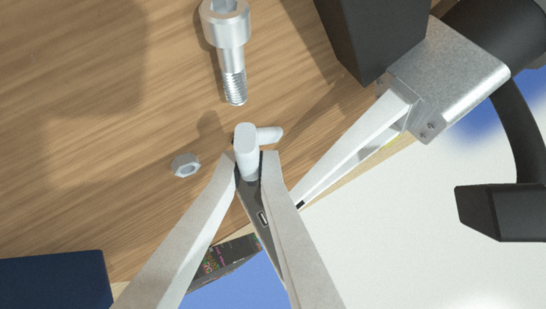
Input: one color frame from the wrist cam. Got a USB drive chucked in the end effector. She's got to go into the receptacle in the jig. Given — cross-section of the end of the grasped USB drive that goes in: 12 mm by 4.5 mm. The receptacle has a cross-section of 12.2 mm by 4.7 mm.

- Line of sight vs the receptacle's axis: 12°
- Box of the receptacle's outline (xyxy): [257, 211, 268, 226]
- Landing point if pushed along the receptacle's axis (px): [260, 214]
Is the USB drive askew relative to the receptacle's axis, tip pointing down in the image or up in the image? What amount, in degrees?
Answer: 0°
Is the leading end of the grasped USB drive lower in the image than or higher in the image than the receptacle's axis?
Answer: Higher
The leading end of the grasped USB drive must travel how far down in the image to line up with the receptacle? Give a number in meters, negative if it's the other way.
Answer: 0.0040
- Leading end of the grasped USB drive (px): [252, 176]
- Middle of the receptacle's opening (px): [263, 218]
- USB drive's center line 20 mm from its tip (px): [249, 160]
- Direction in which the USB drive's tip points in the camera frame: [0.00, 0.45, 0.89]
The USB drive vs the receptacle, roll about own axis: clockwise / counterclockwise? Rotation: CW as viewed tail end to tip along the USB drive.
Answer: Clockwise
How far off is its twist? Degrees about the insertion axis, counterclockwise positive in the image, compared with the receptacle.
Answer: -29
